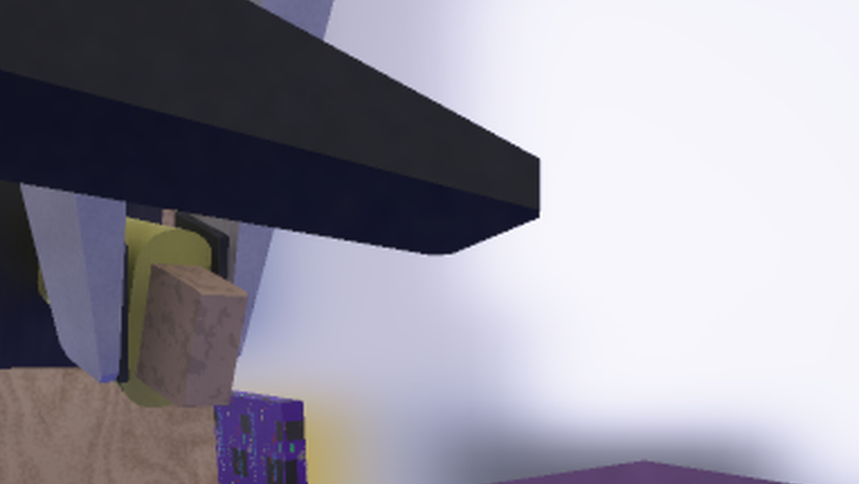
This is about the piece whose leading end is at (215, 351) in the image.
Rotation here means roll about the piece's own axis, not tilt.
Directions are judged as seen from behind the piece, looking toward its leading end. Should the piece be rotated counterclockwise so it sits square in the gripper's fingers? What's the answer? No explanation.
no
